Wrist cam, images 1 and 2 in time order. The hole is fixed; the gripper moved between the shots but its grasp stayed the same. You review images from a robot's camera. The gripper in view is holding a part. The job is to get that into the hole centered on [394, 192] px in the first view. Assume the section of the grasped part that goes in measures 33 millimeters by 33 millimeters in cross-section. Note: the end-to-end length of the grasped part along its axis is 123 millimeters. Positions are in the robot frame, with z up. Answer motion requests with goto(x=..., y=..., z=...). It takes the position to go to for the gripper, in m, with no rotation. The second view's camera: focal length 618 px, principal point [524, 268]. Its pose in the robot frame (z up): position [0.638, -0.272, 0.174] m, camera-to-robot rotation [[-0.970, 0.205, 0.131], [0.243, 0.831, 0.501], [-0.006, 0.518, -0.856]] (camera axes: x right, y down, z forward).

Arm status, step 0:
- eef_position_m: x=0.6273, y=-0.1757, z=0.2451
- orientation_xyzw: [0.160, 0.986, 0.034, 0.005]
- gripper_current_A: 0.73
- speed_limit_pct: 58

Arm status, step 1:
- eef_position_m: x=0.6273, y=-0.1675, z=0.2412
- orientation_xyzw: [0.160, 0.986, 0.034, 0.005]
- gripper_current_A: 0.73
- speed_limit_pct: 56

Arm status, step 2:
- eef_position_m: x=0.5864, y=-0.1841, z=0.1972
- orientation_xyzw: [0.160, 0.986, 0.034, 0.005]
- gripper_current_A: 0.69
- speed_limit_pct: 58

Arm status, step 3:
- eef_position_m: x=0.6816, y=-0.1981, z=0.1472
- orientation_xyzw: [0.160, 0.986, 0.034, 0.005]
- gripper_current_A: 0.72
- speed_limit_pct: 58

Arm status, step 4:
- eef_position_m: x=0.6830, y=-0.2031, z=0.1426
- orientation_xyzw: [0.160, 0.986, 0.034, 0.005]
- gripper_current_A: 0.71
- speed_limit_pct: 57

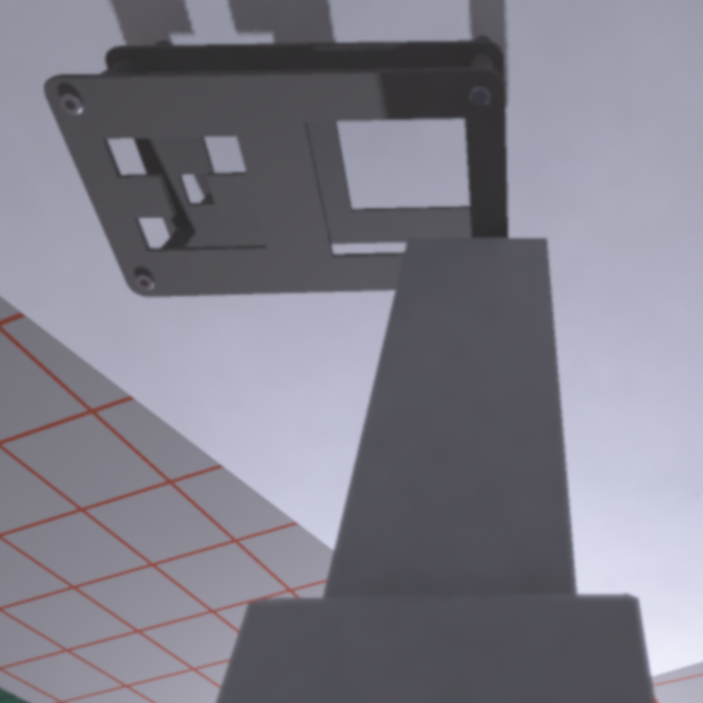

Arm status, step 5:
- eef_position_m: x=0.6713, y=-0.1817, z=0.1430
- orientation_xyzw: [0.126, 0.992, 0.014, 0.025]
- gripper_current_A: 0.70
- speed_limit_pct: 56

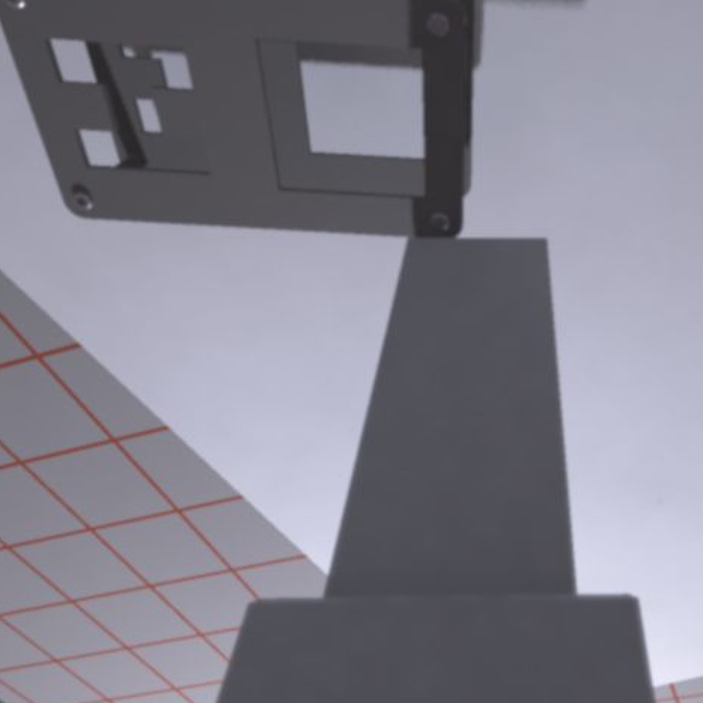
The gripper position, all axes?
x=0.6713, y=-0.1817, z=0.1430

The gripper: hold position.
goto(x=0.6713, y=-0.1817, z=0.1430)

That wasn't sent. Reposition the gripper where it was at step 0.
goto(x=0.6273, y=-0.1757, z=0.2451)

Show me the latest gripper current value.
0.70 A
